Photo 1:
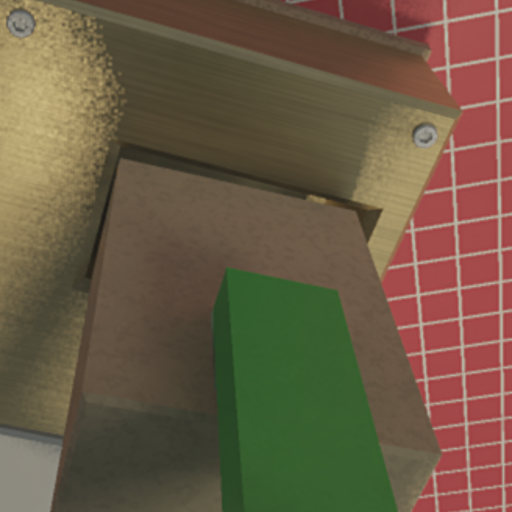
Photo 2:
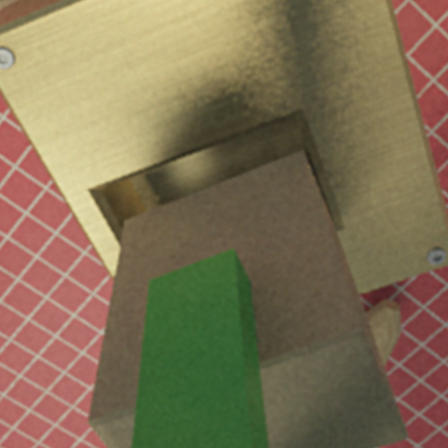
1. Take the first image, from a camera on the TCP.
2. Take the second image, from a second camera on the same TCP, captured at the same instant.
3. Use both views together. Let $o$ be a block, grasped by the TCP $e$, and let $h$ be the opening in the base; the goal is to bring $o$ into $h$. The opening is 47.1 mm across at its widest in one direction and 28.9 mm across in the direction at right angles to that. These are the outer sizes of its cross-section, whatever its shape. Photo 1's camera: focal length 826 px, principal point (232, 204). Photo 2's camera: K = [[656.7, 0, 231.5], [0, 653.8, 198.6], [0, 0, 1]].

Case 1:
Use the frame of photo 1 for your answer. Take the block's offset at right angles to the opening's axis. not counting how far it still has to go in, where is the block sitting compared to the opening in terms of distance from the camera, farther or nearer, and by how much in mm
nearer, 4.1 mm
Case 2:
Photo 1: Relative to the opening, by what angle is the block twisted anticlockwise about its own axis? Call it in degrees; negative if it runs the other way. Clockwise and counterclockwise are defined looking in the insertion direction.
2
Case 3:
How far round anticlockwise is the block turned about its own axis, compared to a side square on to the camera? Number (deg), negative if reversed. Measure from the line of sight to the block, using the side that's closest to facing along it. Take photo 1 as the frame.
-19
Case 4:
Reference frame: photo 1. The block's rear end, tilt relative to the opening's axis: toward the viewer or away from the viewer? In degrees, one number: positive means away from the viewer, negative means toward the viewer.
0
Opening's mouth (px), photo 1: (224, 249)
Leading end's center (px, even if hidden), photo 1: (222, 241)
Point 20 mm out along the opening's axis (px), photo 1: (229, 314)
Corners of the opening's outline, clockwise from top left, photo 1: (119, 151), (369, 215), (315, 335), (83, 283)
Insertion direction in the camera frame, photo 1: [-0.05, -0.49, 0.87]
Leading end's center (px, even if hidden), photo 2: (233, 227)
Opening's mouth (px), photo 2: (219, 209)
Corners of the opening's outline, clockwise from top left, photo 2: (98, 193), (296, 119), (335, 224), (152, 288)
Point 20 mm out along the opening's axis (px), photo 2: (222, 258)
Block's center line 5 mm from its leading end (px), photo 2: (234, 239)
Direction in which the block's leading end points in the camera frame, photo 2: [-0.05, -0.49, 0.87]
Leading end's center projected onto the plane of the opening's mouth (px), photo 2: (232, 219)
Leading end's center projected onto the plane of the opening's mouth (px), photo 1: (221, 231)
